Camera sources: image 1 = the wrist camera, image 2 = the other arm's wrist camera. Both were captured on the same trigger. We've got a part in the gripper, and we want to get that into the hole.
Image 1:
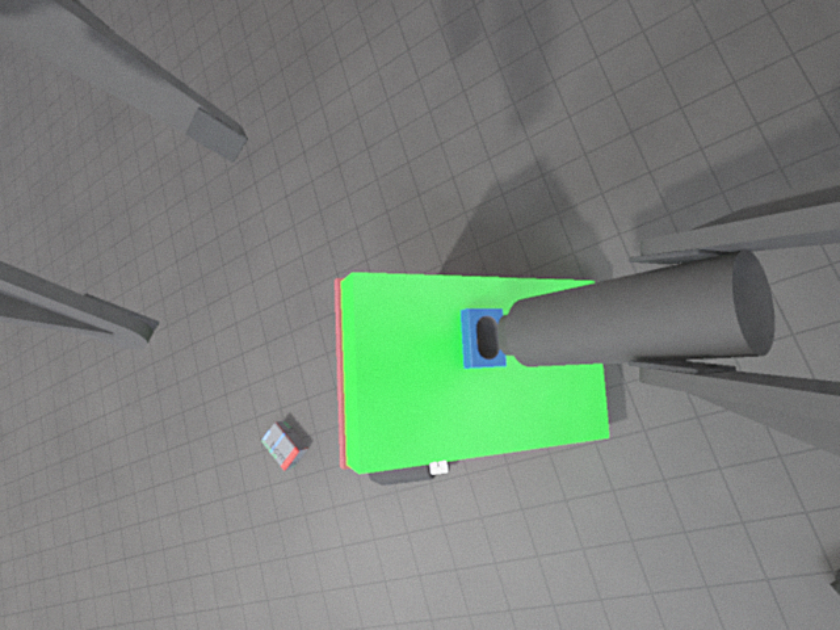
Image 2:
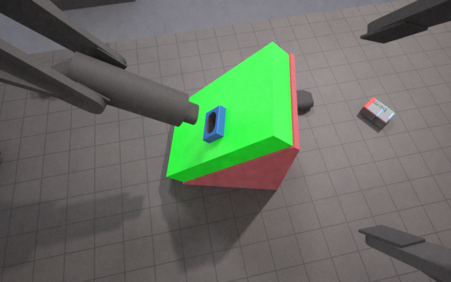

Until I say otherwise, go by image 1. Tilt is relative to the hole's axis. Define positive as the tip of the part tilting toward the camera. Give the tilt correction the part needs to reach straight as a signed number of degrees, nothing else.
-10
